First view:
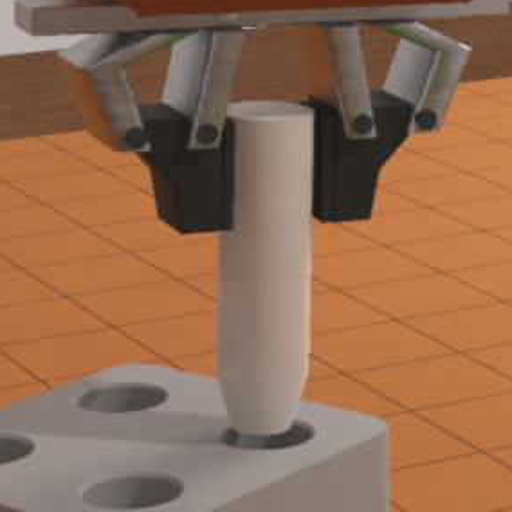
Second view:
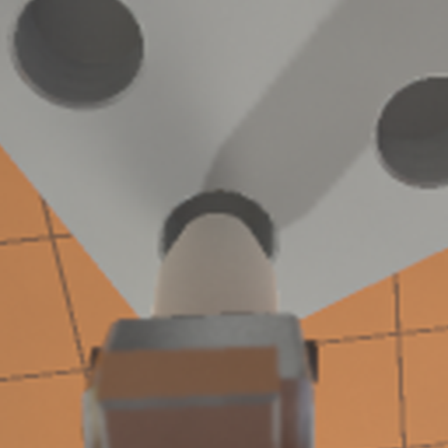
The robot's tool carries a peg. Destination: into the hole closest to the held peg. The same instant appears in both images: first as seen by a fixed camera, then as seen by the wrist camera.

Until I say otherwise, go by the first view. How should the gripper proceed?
Tilt the peg's back end 2.3 deg left, pivoting on its tip. Move the peg 1.0 mm right and 0.7 mm away from the camera. Then push it straight in.
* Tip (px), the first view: (260,425)
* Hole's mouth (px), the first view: (265,433)
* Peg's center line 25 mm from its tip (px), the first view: (263,314)
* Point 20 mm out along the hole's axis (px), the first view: (263,344)
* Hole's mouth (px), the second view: (218,243)
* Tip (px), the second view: (216,243)
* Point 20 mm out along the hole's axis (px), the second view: (219,310)
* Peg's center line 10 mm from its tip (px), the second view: (216,278)
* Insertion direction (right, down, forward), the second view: [-0.09, -0.49, 0.87]
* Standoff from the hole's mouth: 2.0 mm
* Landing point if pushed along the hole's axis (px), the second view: (216,237)
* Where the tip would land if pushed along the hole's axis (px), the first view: (261,434)
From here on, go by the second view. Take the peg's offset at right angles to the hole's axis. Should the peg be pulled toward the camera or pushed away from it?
pushed
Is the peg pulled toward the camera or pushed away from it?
pulled
